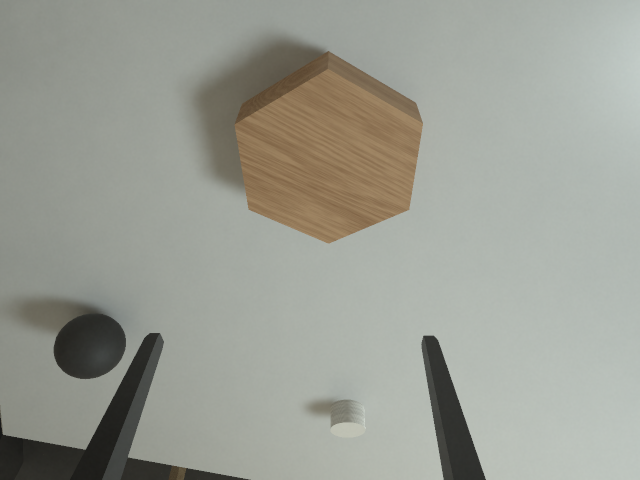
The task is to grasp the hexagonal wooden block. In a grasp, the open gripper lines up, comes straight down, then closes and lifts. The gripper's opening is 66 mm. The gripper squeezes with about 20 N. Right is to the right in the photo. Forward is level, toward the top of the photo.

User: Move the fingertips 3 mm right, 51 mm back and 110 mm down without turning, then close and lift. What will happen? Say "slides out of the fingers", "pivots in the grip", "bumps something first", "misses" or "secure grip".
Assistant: slides out of the fingers

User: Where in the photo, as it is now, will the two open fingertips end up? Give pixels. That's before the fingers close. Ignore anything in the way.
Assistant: (253, 217) and (378, 217)

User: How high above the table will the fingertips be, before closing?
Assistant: 8 mm

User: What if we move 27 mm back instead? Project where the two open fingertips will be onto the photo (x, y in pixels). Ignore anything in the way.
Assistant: (184, 389) and (407, 392)

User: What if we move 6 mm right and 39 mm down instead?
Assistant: (217, 235) and (422, 235)

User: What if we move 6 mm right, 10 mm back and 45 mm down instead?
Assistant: (224, 245) and (413, 246)
